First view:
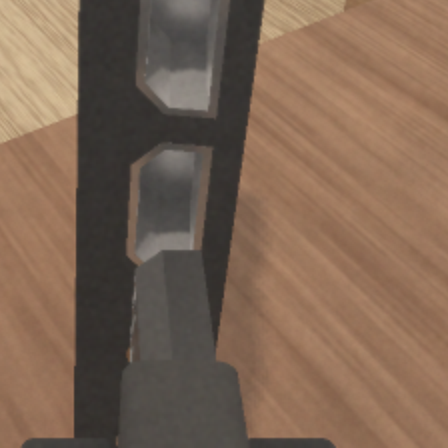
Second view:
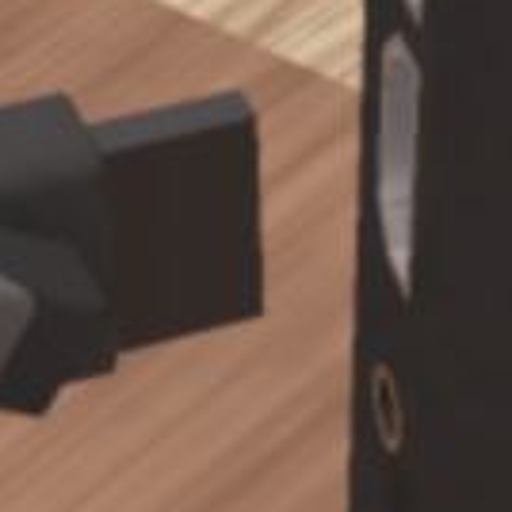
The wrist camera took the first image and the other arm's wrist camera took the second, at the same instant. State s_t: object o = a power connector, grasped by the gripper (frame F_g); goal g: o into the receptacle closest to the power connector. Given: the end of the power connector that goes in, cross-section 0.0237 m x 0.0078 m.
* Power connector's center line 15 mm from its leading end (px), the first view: x=172, y=425
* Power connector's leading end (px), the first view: x=162, y=310

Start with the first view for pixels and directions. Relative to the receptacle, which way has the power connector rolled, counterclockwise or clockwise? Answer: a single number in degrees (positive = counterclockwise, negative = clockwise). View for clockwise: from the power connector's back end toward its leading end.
0

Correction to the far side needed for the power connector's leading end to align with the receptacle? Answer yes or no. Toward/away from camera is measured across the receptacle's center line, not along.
No
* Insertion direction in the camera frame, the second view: [0.96, -0.14, 0.23]

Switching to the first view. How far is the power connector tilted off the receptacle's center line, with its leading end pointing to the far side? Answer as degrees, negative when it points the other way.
-2

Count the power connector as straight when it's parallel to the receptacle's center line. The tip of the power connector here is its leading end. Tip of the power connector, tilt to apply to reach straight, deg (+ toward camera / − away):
-2°
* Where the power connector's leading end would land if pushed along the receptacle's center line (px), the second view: x=396, y=172
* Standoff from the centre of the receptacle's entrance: 15 mm
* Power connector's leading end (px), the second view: x=247, y=194
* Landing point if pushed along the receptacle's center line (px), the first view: x=166, y=224
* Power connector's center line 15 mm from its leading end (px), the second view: x=95, y=232
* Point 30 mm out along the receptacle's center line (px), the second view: x=85, y=201
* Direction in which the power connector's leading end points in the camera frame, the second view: [0.93, -0.23, 0.29]
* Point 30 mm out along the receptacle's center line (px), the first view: x=158, y=415
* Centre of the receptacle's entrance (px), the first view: x=166, y=215
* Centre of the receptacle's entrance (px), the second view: x=397, y=156
